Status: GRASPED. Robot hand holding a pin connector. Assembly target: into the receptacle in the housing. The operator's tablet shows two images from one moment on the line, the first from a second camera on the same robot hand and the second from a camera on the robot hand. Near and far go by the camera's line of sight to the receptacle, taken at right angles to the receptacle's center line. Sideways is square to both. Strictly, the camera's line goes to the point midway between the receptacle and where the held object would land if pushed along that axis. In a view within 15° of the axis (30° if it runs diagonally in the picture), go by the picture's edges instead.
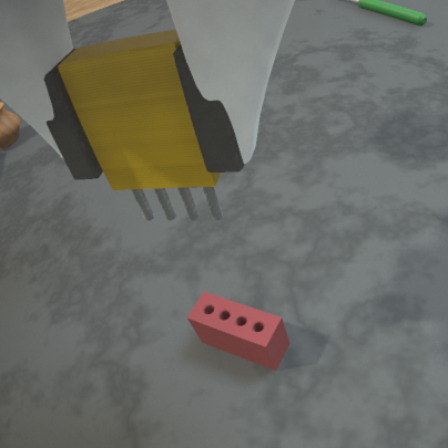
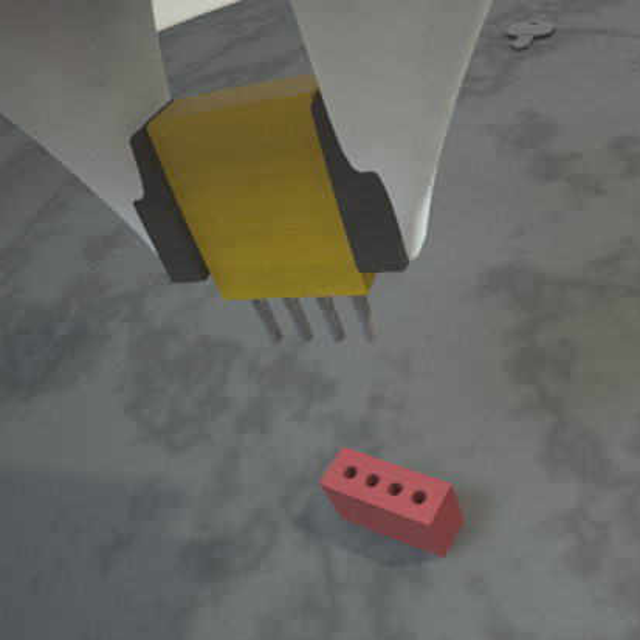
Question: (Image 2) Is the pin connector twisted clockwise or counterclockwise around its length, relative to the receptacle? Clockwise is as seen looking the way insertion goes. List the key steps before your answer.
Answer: Across its bottom, its midline runs from (271, 338) to (378, 337)
Matched to the receptacle, that would run from (279, 325) to (370, 350)
So it's rolled about 17° counterclockwise
=> Counterclockwise
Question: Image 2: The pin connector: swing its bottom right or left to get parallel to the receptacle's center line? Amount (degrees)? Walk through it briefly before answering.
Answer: Bottom at (322, 337)
30 mm back along its center line: (251, 150)
If it were straight, that would be at (251, 150)
The difference has a component of 0.0 px right
At about 8.89 px/mm, that's 0.0 / 8.89 = 0.0 mm
Its rear end leans asin(0.0 / 30) = 0° that way
=> 0°
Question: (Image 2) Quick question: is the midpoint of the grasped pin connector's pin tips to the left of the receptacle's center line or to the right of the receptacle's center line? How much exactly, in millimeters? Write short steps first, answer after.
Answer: Bottom at (322, 337), receptacle at (383, 483)
Gap along the axis ≈ 37.2 mm
Pushed straight in, it lands at (388, 481)
Its miss has a component of 5.6 px right
Scale that way ≈ 5.38 px/mm
Offset = 5.6 / 5.38 = 1.0 mm
=> 1.0 mm right
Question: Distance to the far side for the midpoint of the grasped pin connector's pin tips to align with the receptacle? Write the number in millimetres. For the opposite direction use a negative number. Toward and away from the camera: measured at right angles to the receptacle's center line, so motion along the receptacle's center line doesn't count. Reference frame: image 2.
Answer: -0.1
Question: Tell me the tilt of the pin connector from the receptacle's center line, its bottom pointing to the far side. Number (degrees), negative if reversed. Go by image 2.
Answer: 0
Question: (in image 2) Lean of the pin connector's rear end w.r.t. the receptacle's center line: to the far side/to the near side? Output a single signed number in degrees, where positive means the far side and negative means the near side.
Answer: 0
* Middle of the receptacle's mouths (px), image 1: (232, 317)
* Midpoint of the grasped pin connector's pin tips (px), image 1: (182, 216)
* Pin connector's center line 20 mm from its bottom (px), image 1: (150, 134)
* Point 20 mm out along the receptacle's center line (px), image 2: (350, 416)
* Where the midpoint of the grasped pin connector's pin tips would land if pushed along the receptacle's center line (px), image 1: (229, 319)
